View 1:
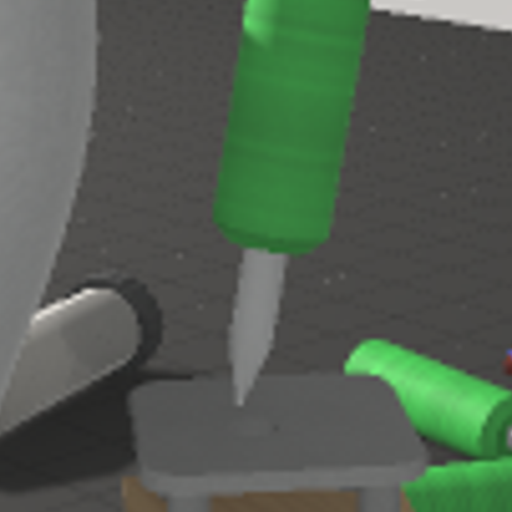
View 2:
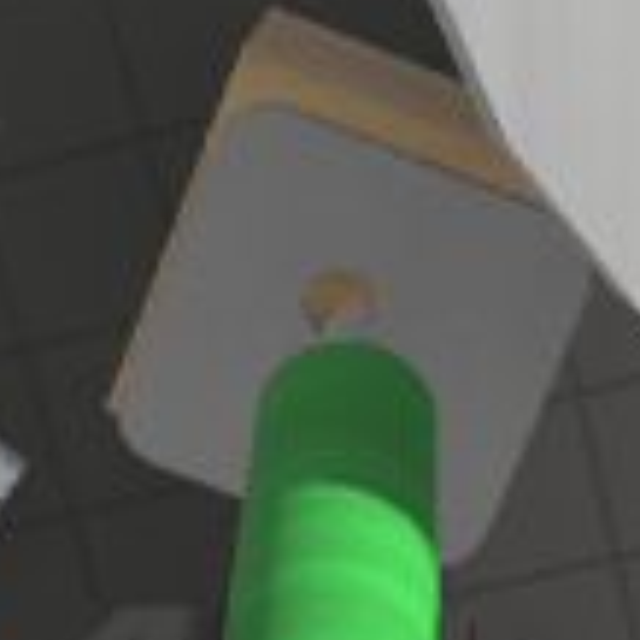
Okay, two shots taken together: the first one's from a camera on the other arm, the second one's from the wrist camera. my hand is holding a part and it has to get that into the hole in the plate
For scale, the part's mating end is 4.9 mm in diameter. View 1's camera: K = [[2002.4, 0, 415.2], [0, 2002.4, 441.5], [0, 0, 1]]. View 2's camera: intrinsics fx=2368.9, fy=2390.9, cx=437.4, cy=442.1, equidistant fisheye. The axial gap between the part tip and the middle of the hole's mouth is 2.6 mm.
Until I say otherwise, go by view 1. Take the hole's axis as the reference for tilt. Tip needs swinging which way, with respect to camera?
Away from the camera.

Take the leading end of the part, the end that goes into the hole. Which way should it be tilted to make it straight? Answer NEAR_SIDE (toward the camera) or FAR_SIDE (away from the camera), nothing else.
FAR_SIDE

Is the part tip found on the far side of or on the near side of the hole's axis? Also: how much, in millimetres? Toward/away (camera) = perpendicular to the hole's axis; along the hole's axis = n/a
Far side, 0.8 mm

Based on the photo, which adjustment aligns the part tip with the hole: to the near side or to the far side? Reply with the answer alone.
Near side

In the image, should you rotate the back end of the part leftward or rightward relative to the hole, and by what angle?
Leftward, 10°

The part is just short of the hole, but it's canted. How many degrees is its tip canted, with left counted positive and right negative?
+10°
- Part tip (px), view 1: (239, 404)
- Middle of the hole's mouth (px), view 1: (252, 427)
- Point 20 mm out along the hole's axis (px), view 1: (249, 263)
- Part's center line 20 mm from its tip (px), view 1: (268, 238)
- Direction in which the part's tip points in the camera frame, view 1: [-0.19, 0.95, 0.24]
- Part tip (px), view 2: (355, 300)
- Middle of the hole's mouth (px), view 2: (340, 304)
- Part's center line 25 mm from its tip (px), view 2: (344, 446)
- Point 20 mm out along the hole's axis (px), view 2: (327, 365)
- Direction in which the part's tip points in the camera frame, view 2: [0.00, -0.48, 0.88]
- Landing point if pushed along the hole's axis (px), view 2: (356, 293)
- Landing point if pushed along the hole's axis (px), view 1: (240, 425)

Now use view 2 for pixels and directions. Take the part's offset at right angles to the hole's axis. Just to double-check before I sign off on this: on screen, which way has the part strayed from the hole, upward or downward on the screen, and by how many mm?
Upward, 0.9 mm

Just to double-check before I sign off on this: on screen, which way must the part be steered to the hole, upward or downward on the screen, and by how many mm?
Downward, 0.9 mm

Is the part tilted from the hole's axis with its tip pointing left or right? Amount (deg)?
0°

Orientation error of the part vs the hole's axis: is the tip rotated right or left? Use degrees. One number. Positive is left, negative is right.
0
